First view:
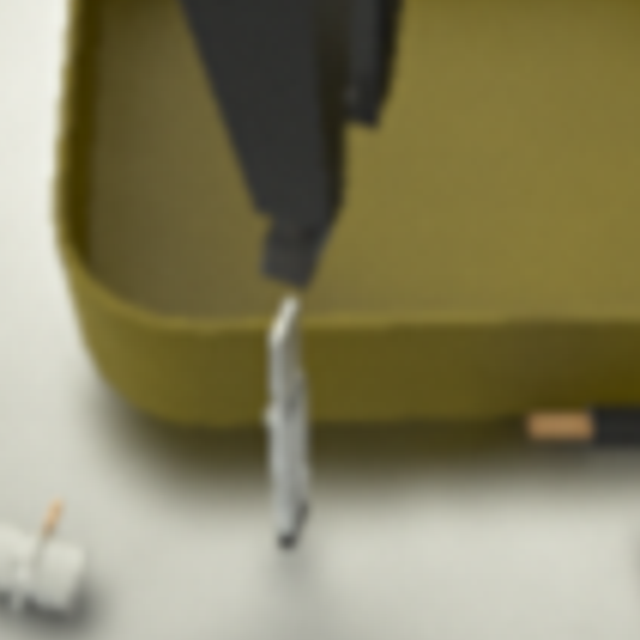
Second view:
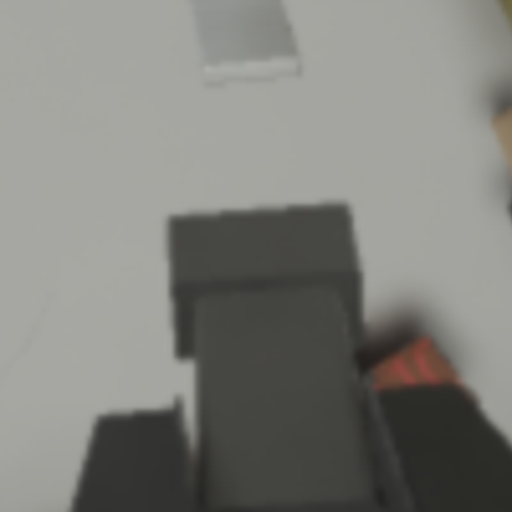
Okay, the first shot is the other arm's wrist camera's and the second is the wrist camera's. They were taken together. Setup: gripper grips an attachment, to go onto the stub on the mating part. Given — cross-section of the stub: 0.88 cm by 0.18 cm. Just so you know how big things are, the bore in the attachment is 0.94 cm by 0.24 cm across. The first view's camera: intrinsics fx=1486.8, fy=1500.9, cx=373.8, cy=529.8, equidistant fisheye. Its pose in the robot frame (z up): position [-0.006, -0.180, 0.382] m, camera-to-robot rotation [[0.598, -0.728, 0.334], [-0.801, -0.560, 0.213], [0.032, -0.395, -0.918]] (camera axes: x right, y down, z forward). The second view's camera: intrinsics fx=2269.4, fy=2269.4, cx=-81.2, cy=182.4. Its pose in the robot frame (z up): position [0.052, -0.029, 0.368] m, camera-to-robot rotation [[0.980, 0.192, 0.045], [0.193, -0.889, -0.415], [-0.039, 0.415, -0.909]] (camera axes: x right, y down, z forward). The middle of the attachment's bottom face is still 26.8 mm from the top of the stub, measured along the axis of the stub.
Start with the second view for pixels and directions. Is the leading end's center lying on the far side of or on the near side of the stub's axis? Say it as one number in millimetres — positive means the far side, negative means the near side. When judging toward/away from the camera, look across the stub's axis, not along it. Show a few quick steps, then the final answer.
The second view: leading end at (259, 245), stub at (252, 73)
The first view: leading end at (300, 243), stub at (283, 320)
Let g be the gap along the axis, d the offset away from the second view's camera, and s the offset to the right in the second view
s ≈ -2.8 mm
In the second view it looks 13.5 mm out along the axis: 0.38 g + 0.92 d + 0.02 s = 13.5
In the first view it looks 10.9 mm out along the axis: 0.52 g - 0.2 d + 0.83 s = 10.9
Solving: g = 26.8 mm, d = 3.7 mm
=> 3.7
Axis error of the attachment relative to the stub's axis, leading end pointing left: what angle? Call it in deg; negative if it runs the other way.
-3
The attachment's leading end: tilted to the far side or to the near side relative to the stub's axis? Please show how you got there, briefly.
If it were straight, the attachment would be seen about 27° from end-on
It's seen about 33° from end-on
Its rear end leans 33 - 27 = 6° to the far side, so its leading end points to the near side
=> near side
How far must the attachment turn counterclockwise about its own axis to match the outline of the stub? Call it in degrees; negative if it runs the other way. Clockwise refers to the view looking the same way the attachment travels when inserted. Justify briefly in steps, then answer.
Across its leading end, its midline runs from (168, 252) to (351, 238)
Matched to the stub, that would run from (168, 252) to (351, 238)
So it's rolled about 0°
=> 0
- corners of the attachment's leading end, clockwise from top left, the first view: (293, 194), (341, 211), (307, 293), (258, 275)
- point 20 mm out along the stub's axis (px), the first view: (281, 249)
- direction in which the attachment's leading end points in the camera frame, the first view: [-0.13, 0.32, 0.94]
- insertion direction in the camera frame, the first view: [-0.03, 0.39, 0.92]
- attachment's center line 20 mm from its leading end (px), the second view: (277, 396)
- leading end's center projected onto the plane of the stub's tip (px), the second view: (230, 115)
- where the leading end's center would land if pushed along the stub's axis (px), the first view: (302, 338)
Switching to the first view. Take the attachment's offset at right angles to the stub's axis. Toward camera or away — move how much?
3.5 mm away from the camera.
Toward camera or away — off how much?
3.5 mm toward the camera.
